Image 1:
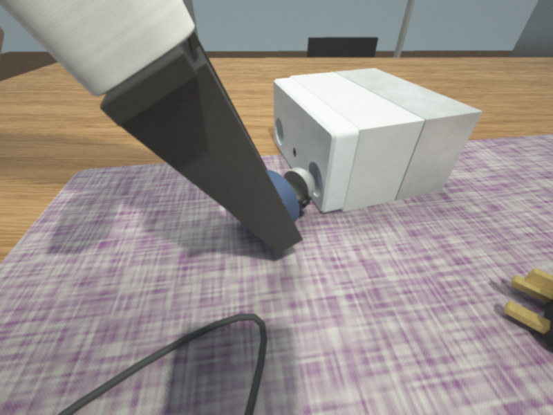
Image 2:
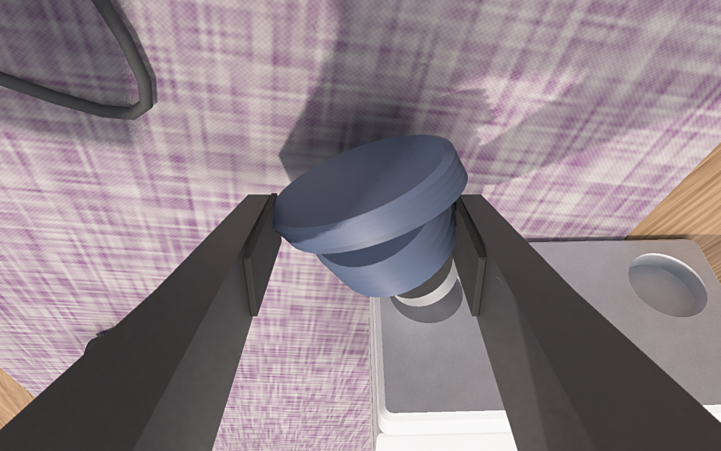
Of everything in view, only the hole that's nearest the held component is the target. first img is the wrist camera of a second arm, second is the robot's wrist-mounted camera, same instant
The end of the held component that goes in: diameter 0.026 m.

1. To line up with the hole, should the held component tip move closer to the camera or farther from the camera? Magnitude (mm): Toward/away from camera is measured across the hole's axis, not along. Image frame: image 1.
farther, 0.2 mm
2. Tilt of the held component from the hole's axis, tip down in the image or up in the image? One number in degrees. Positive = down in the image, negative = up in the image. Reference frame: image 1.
-16
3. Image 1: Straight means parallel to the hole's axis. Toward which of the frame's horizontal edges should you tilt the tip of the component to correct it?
Toward the bottom edge
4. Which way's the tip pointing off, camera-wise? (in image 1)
Away from the camera.
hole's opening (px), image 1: (314, 179)
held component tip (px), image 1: (305, 180)
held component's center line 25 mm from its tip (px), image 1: (282, 194)
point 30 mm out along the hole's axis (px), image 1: (278, 186)
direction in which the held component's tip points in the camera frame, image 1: [0.72, -0.45, 0.53]
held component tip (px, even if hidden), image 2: (428, 278)
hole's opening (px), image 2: (425, 289)
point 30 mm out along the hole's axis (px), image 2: (435, 242)
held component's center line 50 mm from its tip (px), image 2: (364, 199)
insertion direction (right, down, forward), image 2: [0.00, 0.62, 0.79]
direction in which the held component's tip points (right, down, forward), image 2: [0.46, 0.53, 0.71]
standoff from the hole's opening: 8.0 mm
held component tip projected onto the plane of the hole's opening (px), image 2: (425, 289)
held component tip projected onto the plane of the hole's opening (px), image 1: (314, 179)
